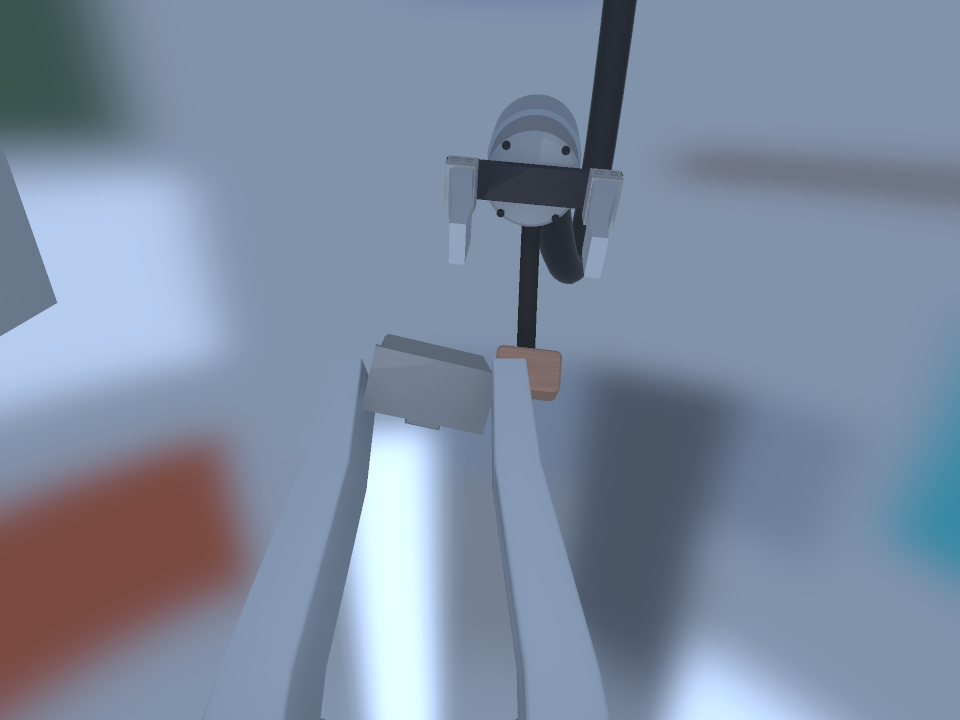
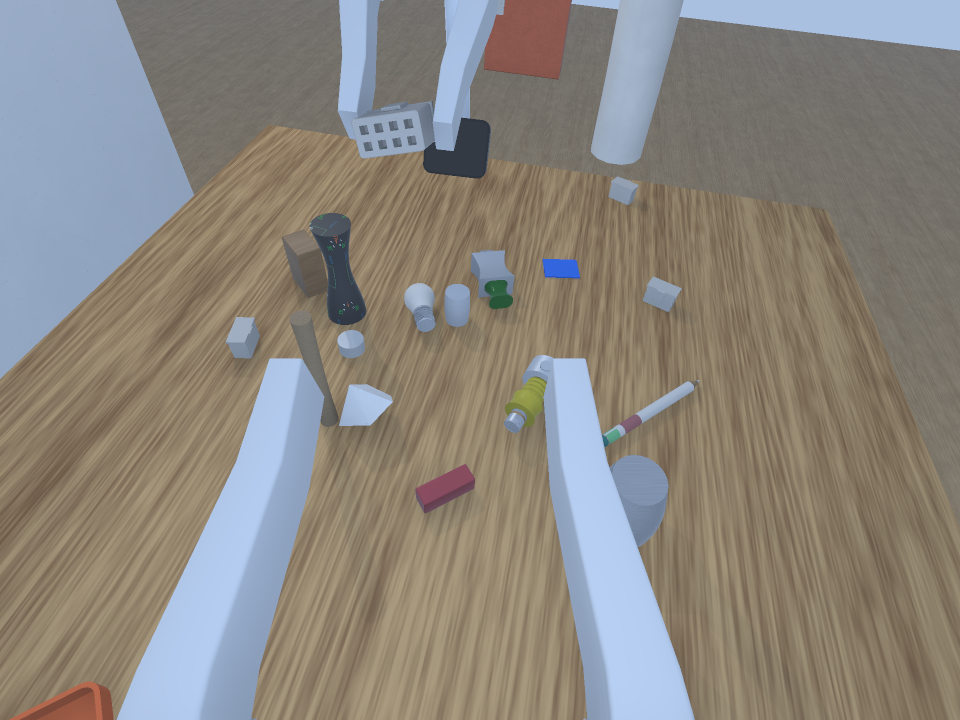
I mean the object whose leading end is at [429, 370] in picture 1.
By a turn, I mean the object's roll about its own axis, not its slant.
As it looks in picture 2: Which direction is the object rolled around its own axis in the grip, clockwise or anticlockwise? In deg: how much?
15° anticlockwise

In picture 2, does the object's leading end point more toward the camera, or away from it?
toward

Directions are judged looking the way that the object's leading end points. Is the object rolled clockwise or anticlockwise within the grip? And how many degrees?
15° clockwise

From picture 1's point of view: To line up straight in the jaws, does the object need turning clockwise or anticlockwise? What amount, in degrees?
15° anticlockwise

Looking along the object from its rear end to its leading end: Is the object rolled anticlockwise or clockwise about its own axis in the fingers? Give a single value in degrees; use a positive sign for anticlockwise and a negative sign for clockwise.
-15
